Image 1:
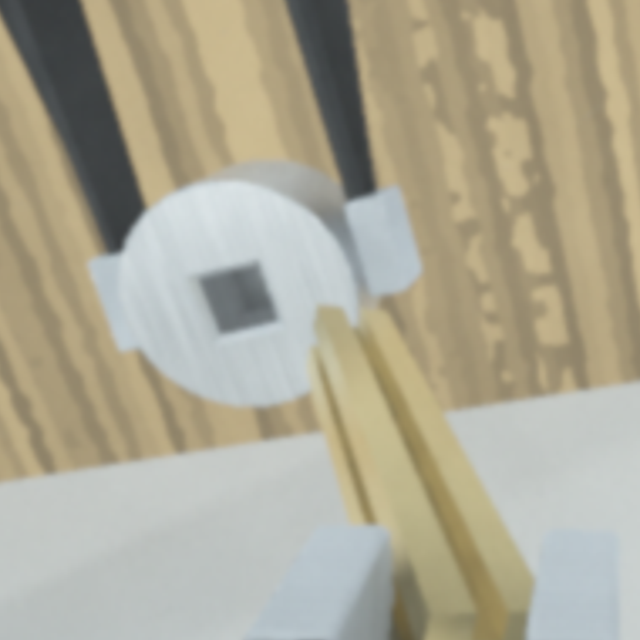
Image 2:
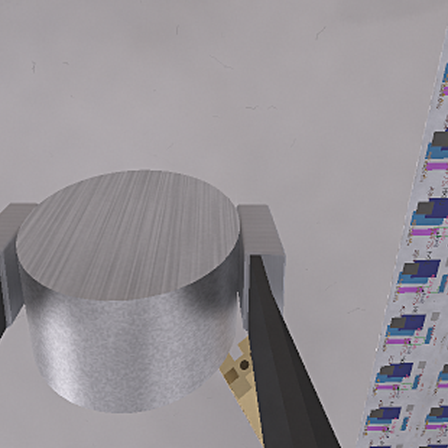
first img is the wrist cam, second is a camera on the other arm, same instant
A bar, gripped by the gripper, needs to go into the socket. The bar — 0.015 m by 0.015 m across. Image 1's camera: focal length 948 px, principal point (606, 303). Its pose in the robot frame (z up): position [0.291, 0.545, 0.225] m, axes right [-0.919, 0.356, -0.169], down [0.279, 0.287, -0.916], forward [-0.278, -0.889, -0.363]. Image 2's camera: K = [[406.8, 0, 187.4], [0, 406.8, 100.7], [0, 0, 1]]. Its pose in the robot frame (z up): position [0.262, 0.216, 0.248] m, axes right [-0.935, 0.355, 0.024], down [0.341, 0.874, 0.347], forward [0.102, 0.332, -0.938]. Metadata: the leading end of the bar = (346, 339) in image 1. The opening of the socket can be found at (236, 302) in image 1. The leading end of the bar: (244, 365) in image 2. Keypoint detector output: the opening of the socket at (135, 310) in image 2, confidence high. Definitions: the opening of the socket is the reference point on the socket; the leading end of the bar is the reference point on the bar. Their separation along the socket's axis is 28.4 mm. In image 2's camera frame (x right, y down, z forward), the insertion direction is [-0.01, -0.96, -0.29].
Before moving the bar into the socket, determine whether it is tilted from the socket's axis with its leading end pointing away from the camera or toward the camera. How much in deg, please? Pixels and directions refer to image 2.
Toward, 6.3°
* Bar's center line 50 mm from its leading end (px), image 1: (388, 441)
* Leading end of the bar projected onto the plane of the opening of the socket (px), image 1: (375, 299)
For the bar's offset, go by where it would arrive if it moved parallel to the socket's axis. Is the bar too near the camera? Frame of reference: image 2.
No
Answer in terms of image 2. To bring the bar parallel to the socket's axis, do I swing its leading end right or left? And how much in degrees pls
Right, 21.2°
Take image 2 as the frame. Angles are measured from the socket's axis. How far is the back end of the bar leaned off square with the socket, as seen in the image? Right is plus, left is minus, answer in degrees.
21.2°
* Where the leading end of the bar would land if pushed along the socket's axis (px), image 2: (247, 294)
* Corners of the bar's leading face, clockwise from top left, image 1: (316, 303), (386, 311), (374, 374), (305, 368)
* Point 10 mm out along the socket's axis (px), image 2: (137, 337)
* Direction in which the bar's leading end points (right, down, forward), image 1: [-0.38, -0.32, 0.87]
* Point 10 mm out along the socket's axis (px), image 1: (220, 316)
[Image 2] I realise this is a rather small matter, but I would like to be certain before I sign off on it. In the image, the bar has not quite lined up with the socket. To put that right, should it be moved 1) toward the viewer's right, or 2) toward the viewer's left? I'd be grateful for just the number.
2
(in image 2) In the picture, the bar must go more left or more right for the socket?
More left
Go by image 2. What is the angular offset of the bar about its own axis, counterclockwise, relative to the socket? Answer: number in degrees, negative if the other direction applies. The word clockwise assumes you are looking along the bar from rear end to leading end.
-28.1
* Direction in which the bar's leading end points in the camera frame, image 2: [-0.37, -0.85, -0.37]
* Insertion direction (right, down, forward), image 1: [-0.01, -0.31, 0.95]
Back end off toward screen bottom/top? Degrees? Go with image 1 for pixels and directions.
Toward screen bottom, 1.7°
